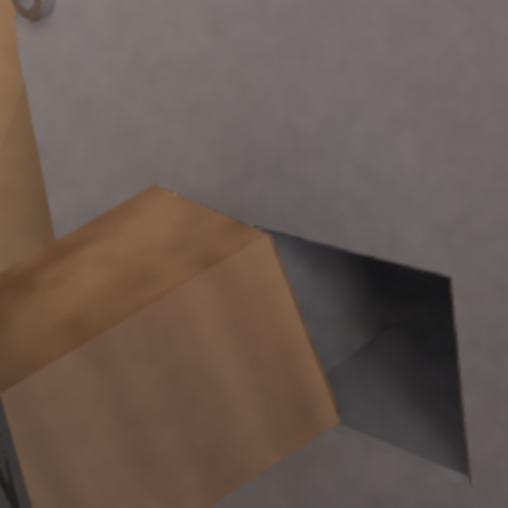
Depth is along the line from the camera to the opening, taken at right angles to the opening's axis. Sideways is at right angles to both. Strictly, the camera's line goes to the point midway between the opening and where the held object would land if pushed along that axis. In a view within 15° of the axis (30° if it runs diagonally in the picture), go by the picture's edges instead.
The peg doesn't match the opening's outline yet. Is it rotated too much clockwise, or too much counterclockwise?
It's rotated too much counterclockwise.

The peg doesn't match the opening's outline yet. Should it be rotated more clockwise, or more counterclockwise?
It should be rotated more clockwise.

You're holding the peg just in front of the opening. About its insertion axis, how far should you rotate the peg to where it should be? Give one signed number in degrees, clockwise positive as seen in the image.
+5°

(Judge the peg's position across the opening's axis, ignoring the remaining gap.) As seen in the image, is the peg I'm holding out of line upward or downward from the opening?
upward

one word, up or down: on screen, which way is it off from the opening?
up

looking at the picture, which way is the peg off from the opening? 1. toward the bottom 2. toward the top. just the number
2

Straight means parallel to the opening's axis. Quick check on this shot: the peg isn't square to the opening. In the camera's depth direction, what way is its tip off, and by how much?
Toward the camera, 19°
